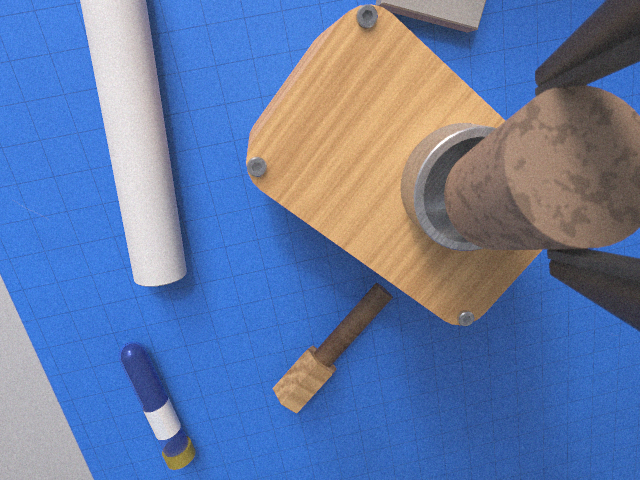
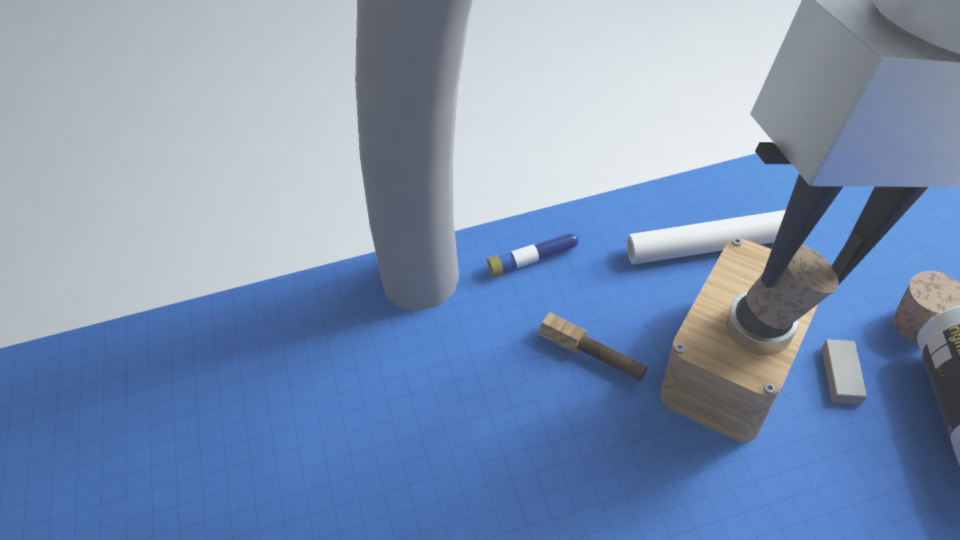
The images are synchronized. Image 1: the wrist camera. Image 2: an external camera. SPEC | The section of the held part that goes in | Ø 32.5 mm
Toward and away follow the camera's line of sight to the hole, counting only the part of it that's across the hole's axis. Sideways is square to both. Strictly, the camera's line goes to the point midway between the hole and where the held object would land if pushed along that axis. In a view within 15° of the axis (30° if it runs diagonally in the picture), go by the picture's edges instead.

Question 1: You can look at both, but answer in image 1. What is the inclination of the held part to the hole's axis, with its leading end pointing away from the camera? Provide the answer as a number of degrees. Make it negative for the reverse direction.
+11

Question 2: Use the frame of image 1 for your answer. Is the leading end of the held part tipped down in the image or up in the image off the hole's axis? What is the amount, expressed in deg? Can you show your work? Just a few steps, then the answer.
Leading end at (494, 197)
30 mm back along its center line: (562, 172)
If it were straight, that would be at (561, 228)
The difference has a component of 51.4 px up in the image
At about 4.72 px/mm, that's 51.4 / 4.72 = 10.9 mm
Its back end leans asin(10.9 / 30) = 21° that way, so its leading end points down in the image
=> 21° down
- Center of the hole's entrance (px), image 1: (475, 191)
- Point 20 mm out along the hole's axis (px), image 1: (510, 208)
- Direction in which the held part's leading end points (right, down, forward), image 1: [-0.10, 0.10, 0.99]
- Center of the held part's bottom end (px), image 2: (769, 307)
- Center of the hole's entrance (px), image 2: (764, 314)
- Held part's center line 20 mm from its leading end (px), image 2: (791, 286)
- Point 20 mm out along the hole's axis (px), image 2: (772, 294)
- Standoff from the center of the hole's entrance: 9.1 mm
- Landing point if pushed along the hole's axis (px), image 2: (765, 316)
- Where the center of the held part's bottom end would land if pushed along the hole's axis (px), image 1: (479, 191)

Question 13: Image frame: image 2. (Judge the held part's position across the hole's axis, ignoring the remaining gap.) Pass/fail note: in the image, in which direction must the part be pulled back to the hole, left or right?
Left
